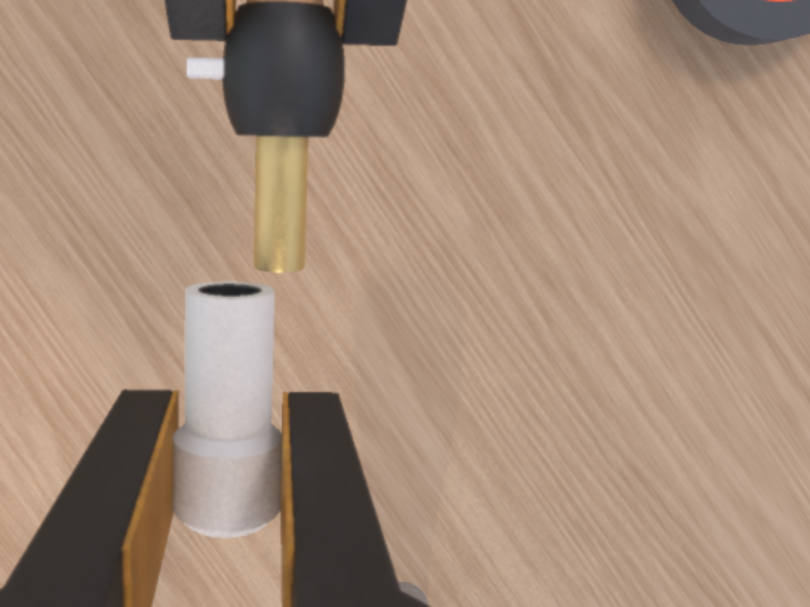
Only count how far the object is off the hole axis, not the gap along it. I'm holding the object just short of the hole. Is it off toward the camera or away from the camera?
It's off away from the camera.
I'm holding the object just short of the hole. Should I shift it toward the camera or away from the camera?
I should shift it toward the camera.
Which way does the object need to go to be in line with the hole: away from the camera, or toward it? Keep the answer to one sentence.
It needs to go toward the camera.
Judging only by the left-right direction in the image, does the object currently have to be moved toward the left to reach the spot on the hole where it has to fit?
Yes
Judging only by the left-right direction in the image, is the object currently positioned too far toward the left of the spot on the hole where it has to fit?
No
